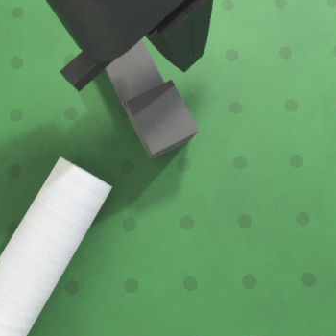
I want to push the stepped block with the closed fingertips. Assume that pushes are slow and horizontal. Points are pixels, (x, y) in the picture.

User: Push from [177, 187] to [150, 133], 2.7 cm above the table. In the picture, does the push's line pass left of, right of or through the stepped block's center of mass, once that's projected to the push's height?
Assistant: Left of it

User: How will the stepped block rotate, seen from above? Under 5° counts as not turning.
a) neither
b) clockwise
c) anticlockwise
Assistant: b
